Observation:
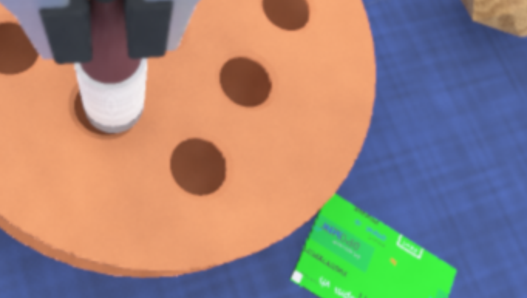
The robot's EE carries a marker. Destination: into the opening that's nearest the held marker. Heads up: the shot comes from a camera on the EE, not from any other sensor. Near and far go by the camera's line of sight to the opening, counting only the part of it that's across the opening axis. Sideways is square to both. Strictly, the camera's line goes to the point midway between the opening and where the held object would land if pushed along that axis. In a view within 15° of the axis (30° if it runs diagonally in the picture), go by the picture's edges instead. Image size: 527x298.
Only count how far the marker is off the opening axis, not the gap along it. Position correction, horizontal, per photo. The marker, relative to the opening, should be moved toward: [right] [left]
Left

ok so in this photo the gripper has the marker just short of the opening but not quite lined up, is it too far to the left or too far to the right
too far to the right

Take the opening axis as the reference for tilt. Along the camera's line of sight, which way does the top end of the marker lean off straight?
Toward the camera

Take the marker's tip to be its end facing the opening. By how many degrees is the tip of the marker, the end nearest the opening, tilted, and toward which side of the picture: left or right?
9° to the right

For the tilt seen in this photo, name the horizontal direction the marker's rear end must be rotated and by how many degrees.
Right, 9°
